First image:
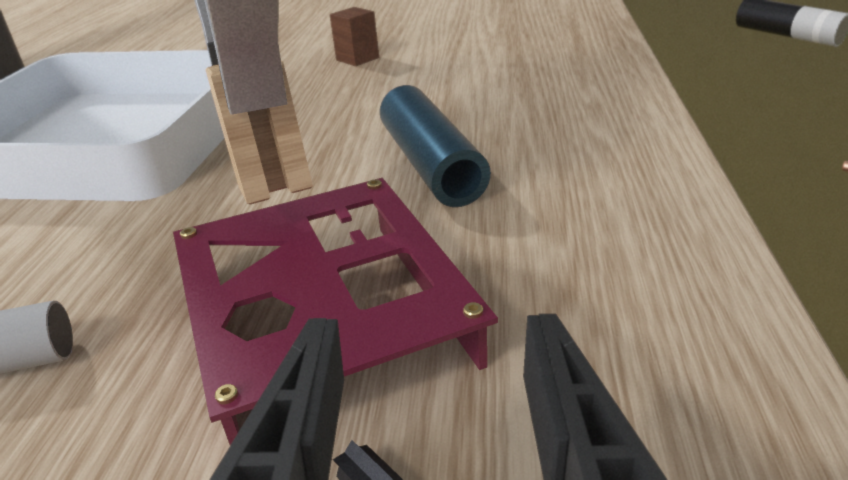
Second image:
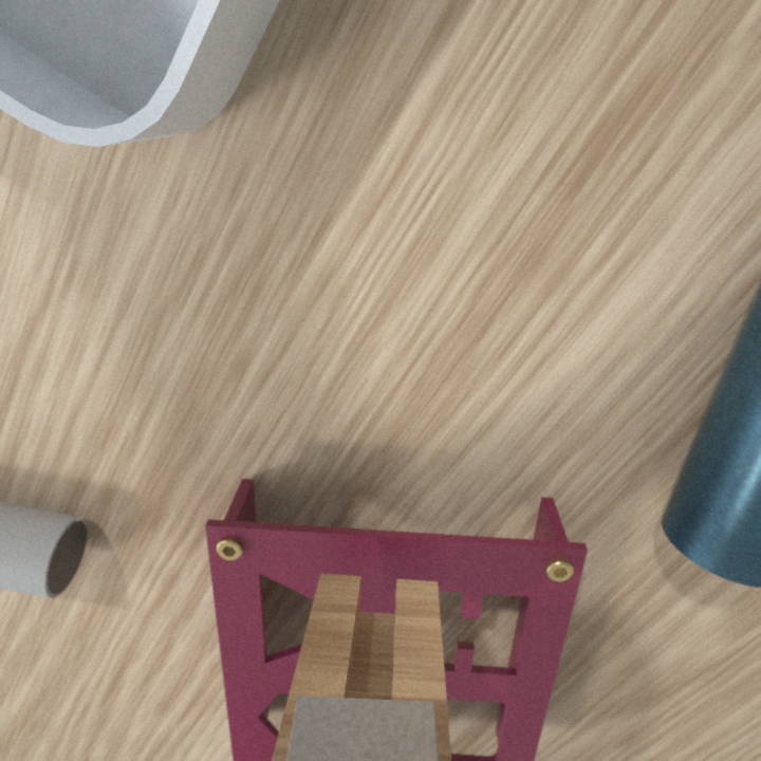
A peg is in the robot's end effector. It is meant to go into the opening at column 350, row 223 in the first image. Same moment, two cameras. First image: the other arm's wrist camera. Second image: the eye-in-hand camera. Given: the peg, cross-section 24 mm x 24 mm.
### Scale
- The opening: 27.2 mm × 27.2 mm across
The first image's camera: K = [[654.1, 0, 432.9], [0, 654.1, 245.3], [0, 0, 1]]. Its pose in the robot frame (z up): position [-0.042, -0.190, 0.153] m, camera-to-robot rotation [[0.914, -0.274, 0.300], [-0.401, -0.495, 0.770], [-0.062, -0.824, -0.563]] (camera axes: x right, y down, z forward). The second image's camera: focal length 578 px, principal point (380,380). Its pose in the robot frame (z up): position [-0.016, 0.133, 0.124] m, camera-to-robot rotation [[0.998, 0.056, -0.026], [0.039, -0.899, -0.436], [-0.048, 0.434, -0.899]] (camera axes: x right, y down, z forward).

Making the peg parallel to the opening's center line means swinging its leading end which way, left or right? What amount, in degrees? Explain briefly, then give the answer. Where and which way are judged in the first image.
Leading end at (275,189)
20 mm back along its center line: (261,137)
If it were straight, that would be at (264,140)
The difference has a component of 2.5 px left
At about 2.85 px/mm, that's 2.5 / 2.85 = 0.9 mm
Its back end leans asin(0.9 / 20) = 3° that way, so its leading end points right
=> 3° left
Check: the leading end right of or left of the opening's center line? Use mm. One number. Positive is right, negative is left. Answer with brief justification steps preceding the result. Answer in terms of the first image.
Leading end at (275,189), opening at (350,223)
Gap along the axis ≈ 13.4 mm
Pushed straight in, it lands at (282,219)
Its miss has a component of 65.9 px left
Scale that way ≈ 2.66 px/mm
Offset = 65.9 / 2.66 = 24.8 mm
=> -24.8
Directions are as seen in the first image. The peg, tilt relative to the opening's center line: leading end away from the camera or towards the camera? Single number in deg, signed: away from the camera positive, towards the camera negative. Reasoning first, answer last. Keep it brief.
If it were straight, the peg would be seen about 63° from end-on
It's seen about 74° from end-on
Its back end leans 74 - 63 = 11° away from the camera, so its leading end points towards the camera
=> -11
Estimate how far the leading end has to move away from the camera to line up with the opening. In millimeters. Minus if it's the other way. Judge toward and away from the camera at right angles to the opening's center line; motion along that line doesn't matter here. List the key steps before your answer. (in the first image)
The first image: leading end at (275,189), opening at (350,223)
The second image: leading end at (376,625), opening at (468,634)
Let g be the gap along the axis, d the offset away from the first image's camera, and s the offset to the right in the first image
s ≈ -24.8 mm
In the first image it looks 17.1 mm out along the axis: 0.85 g + 0.52 d + 0.03 s = 17.1
In the second image it looks -2.8 mm out along the axis: 0.76 g - 0.61 d + 0.22 s = -2.8
Solving: g = 13.4 mm, d = 12.4 mm
=> -12.4
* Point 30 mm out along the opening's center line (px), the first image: (338,151)
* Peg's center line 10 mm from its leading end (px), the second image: (373,658)
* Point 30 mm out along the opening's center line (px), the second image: (482,760)
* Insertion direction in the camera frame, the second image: [0.05, -0.43, 0.90]
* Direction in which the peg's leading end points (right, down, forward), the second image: [0.05, -0.25, 0.97]
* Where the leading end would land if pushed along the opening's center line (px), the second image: (379,578)
